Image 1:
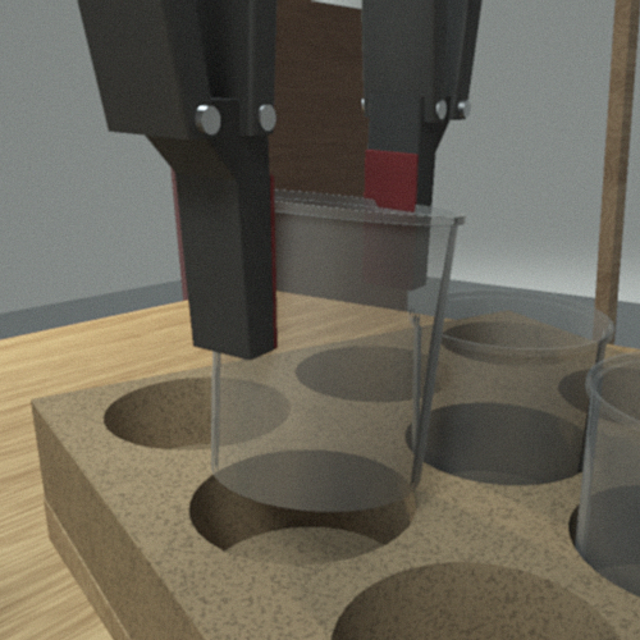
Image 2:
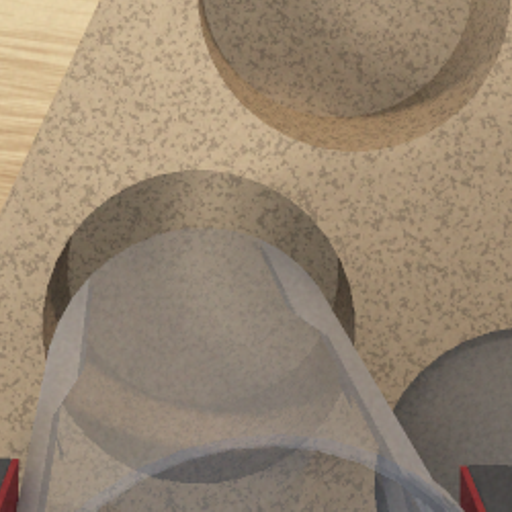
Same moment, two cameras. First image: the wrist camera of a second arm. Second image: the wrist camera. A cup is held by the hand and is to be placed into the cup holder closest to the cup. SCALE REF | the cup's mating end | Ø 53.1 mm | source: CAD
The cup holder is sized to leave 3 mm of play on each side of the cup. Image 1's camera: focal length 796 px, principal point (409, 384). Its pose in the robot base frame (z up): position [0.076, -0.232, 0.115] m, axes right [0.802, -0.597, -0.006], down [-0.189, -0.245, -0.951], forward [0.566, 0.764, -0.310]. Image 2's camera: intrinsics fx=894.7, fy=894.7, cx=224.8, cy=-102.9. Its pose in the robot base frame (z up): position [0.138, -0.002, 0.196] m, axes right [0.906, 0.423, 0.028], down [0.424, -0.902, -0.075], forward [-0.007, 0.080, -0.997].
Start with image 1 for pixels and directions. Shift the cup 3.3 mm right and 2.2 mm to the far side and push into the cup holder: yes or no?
No. That move goes the wrong way. Swing the cup's rear end 4° left and 6° to the near side, pivoting on its leading end. Shift the cup 3.3 mm left and 2.2 mm to the far side. Then slide it straight in.
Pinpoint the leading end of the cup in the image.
(317, 467)
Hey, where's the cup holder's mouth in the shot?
(305, 499)
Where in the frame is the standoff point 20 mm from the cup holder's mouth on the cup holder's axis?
(304, 430)
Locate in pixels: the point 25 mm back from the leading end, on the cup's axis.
(325, 372)
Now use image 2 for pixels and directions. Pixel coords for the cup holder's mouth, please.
(198, 326)
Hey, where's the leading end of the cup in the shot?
(196, 378)
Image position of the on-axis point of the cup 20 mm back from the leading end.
(208, 447)
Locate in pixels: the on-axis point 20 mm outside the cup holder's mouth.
(194, 384)
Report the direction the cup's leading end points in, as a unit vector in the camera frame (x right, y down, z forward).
[-0.12, 0.00, 0.99]
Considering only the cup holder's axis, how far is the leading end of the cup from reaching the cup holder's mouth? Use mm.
10.7 mm
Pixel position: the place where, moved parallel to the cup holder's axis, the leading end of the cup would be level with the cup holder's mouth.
(198, 347)
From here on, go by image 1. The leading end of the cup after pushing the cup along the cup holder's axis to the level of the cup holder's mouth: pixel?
(317, 503)
